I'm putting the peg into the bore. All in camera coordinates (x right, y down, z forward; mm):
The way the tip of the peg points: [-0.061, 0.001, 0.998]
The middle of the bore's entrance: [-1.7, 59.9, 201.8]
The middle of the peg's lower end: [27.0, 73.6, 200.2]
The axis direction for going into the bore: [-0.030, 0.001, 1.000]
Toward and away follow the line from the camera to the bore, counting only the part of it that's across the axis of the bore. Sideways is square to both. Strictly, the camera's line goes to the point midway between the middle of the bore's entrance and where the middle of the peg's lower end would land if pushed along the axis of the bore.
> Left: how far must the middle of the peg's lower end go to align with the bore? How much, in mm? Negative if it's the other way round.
23.9

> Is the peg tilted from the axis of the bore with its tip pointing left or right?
left

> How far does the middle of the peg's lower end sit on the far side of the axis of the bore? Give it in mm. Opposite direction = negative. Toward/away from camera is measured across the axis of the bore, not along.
20.9
